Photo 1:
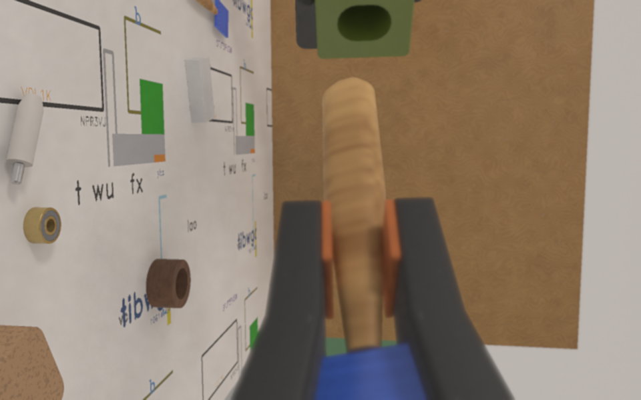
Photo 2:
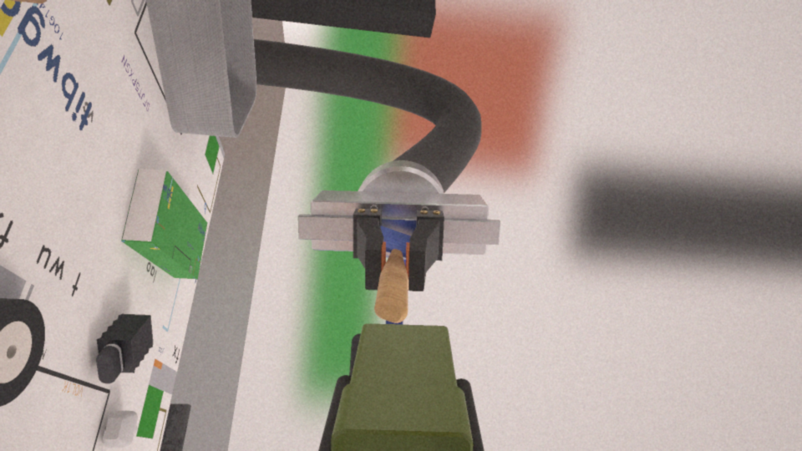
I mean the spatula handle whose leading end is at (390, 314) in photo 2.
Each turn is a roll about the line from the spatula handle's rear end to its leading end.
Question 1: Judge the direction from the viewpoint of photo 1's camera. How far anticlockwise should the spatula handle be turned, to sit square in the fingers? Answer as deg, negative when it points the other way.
-18
